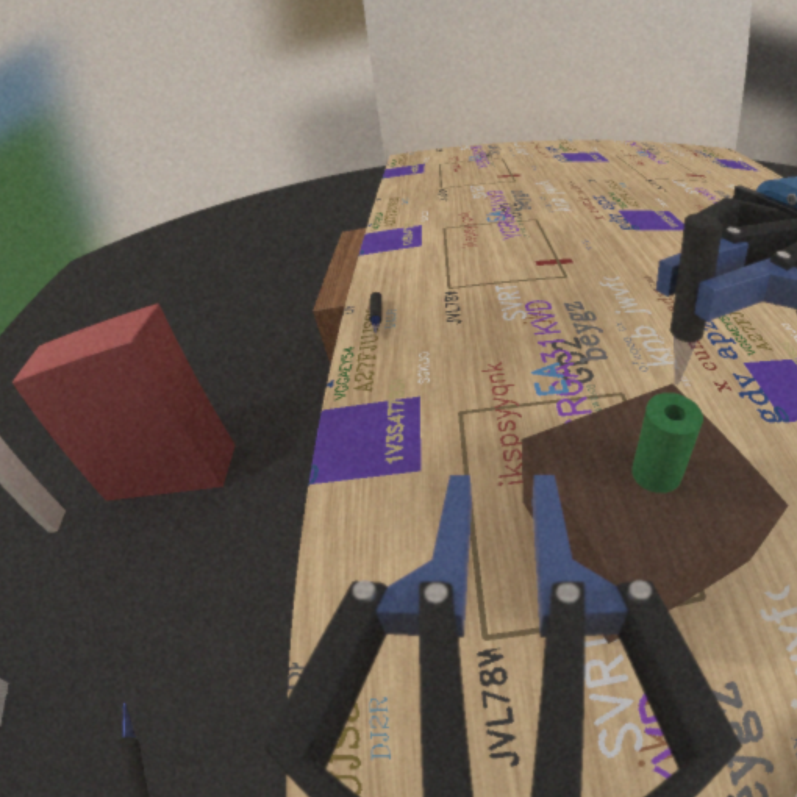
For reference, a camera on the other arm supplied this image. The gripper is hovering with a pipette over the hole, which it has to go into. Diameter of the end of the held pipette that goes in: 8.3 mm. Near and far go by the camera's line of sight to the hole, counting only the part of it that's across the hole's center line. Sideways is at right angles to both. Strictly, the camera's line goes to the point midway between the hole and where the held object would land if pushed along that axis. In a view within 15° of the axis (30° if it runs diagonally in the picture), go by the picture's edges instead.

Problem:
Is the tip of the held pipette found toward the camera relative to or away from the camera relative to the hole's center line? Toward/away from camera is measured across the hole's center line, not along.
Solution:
Toward

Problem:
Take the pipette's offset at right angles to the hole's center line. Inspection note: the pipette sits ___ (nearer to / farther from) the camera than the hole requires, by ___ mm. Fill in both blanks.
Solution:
Nearer to, 7.5 mm

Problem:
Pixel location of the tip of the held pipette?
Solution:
(676, 383)

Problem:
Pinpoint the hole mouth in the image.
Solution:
(675, 412)

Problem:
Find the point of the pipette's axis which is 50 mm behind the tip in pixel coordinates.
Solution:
(700, 249)

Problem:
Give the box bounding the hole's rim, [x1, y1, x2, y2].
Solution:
[664, 404, 685, 420]

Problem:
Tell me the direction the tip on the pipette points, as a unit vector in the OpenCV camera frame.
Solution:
[0.08, 0.68, 0.73]

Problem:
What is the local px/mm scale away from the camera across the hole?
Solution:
1.7

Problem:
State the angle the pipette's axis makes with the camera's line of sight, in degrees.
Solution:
52 degrees

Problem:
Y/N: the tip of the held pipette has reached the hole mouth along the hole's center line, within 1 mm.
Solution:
No

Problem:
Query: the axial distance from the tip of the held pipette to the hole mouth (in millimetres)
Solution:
19.8 mm
